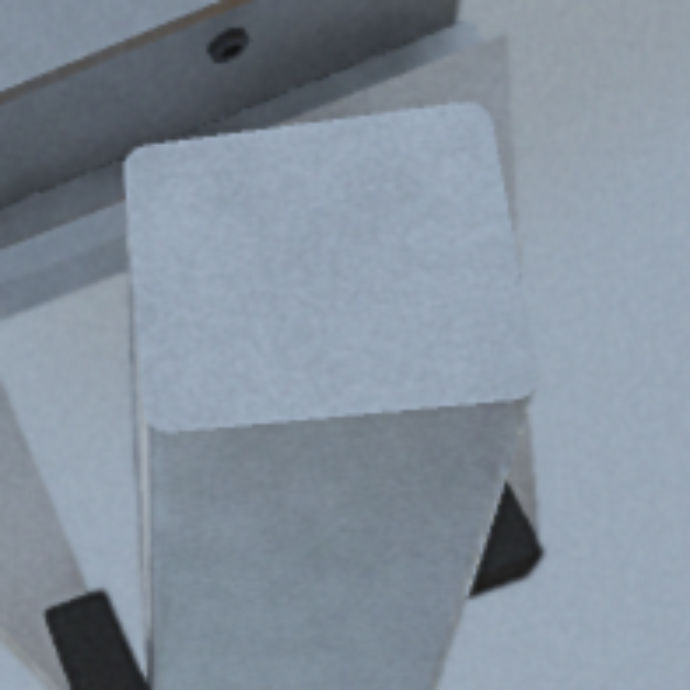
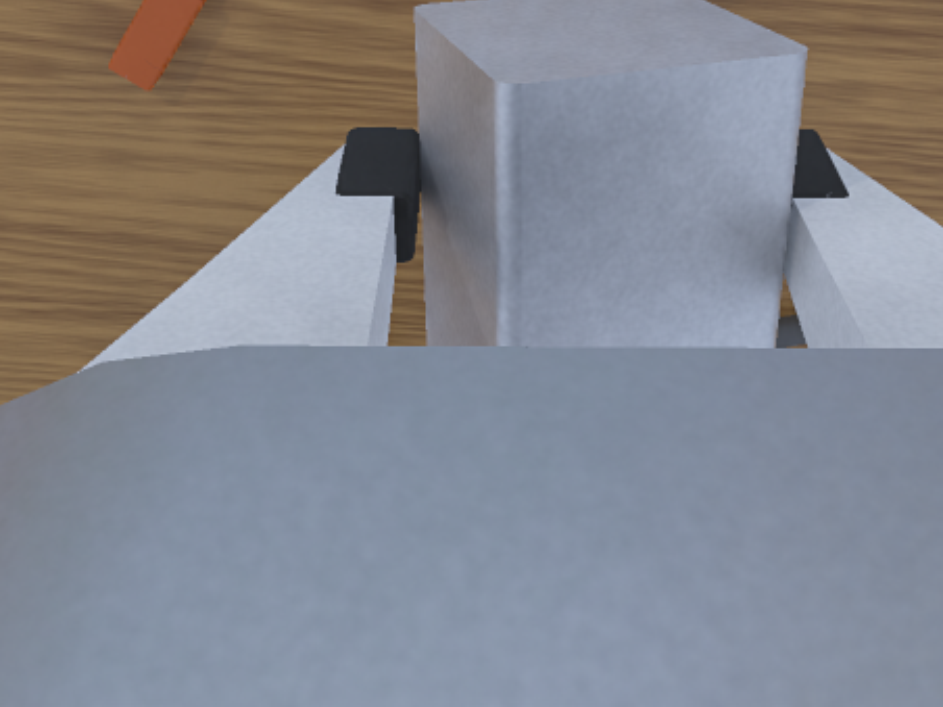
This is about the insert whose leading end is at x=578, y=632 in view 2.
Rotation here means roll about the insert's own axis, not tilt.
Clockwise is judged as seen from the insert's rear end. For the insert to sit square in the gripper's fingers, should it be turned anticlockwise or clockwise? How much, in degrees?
clockwise, 18 deg
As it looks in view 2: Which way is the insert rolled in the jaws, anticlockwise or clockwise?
anticlockwise
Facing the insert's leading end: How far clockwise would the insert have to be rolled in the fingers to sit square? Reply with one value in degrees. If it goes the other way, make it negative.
-18
